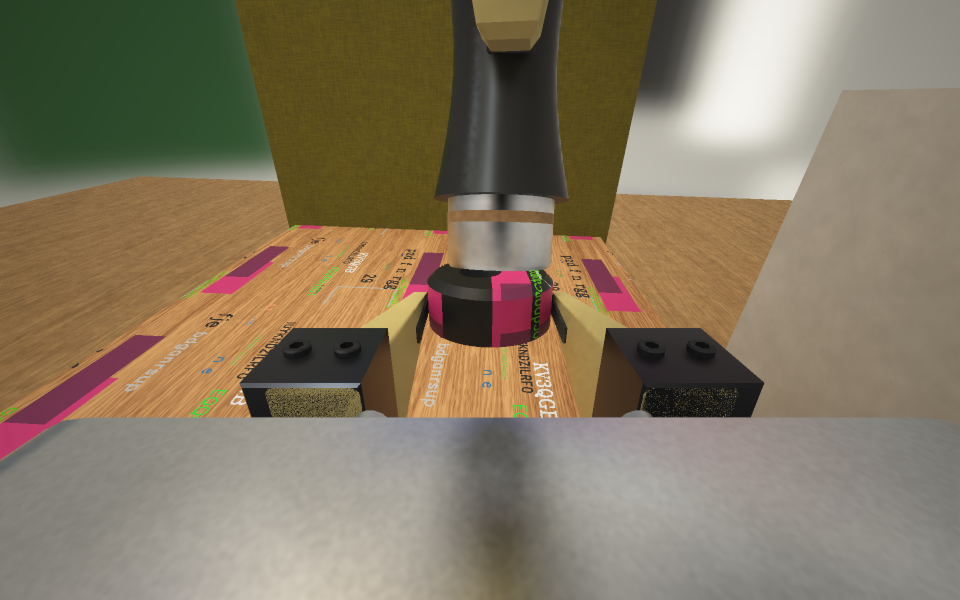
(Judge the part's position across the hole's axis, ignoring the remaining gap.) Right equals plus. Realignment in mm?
-3.3 mm
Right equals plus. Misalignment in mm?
3.3 mm
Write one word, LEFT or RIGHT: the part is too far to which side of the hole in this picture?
RIGHT
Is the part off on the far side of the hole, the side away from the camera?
No
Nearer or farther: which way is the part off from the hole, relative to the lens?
Nearer
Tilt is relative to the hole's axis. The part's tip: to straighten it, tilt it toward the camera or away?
Away, by 11°.
